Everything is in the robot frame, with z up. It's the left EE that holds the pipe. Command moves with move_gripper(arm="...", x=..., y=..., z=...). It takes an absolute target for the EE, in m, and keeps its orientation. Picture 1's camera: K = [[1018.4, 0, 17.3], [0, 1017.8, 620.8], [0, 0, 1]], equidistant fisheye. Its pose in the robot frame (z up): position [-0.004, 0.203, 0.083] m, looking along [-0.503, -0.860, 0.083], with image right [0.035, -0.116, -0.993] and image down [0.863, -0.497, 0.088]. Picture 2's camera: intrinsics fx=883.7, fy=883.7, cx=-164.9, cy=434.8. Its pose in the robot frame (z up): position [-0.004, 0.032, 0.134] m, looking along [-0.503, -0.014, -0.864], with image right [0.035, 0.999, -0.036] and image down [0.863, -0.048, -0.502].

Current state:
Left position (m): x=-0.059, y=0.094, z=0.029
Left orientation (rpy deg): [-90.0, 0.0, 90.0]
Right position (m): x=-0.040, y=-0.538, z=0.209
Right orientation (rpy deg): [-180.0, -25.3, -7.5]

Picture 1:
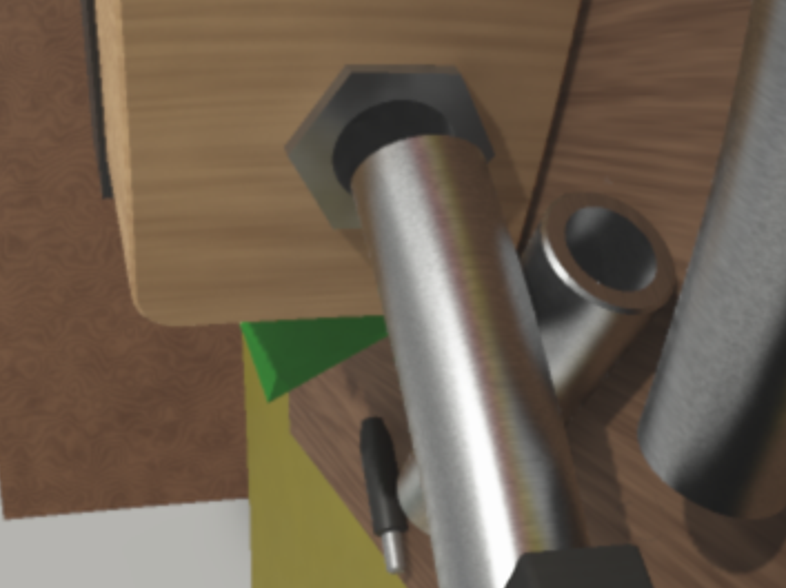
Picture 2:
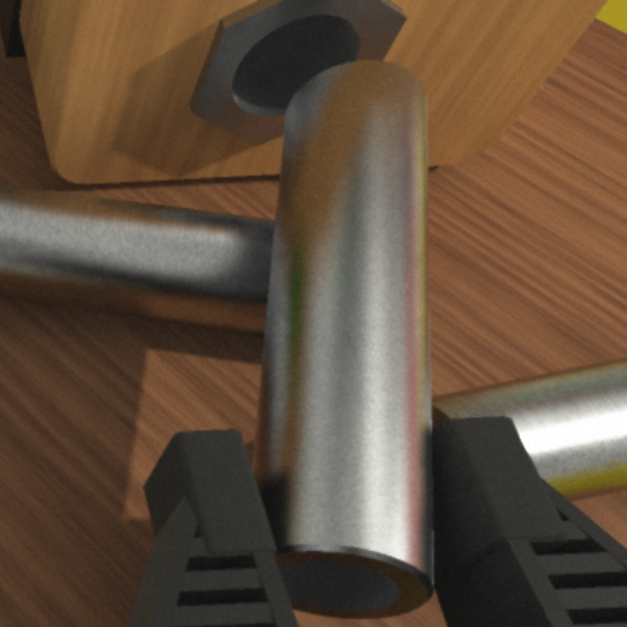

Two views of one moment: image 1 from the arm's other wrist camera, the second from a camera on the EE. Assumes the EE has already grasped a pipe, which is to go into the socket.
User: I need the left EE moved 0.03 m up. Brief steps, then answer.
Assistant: Now at x=-0.059, y=0.094, z=0.029
Move by x=0.000, y=0.000, z=0.030
x: -0.059 + 0.000 = -0.059
y: 0.094 + 0.000 = 0.094
z: 0.029 + 0.030 = 0.059
Answer: move_gripper(arm="left", x=-0.059, y=0.094, z=0.059)
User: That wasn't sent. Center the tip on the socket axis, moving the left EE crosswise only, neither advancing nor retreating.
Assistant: move_gripper(arm="left", x=-0.059, y=0.089, z=0.028)
